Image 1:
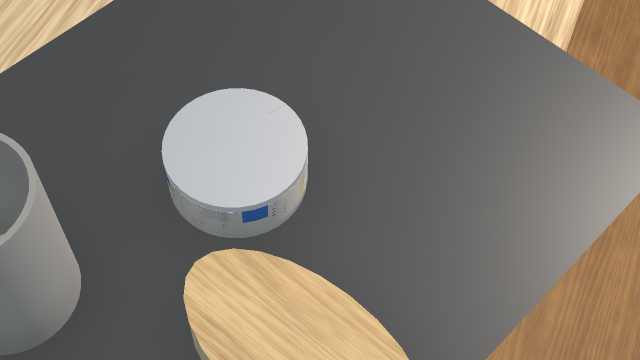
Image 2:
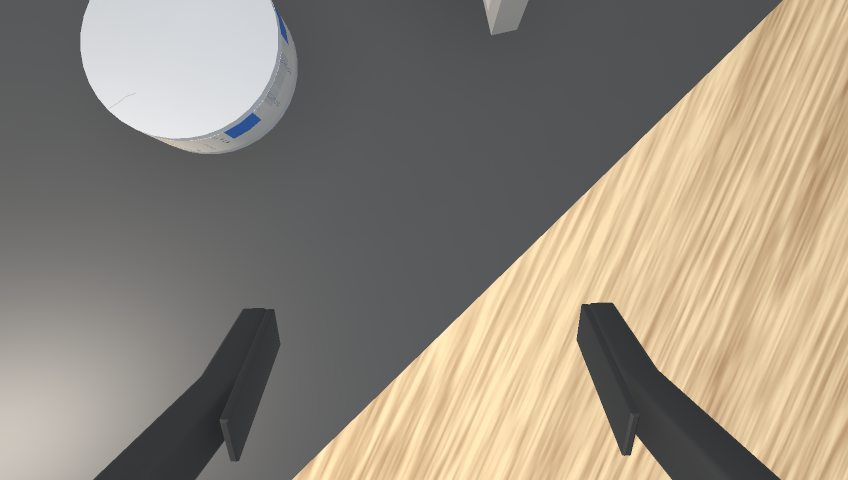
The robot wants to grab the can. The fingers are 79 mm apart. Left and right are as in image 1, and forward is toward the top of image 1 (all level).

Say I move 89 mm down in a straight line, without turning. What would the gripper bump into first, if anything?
Nothing
